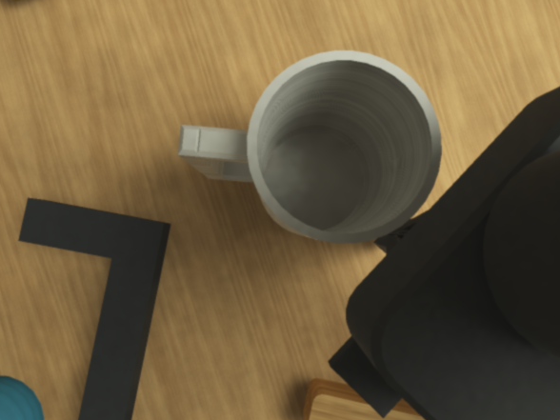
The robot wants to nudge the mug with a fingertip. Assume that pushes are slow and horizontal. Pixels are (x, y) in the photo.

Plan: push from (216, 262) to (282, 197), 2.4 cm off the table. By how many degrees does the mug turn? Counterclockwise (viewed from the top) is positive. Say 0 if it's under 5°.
0
